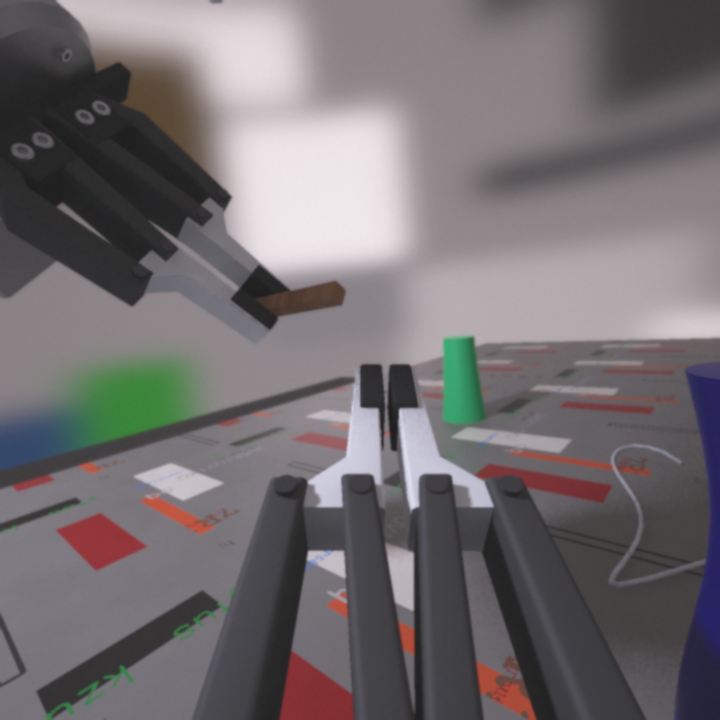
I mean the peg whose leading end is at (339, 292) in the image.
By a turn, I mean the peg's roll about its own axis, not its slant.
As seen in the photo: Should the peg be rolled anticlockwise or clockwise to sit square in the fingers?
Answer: clockwise

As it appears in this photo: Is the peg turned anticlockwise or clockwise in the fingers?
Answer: anticlockwise

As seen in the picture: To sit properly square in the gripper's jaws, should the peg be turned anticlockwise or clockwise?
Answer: clockwise

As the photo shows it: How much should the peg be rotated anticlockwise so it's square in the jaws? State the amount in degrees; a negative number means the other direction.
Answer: -18
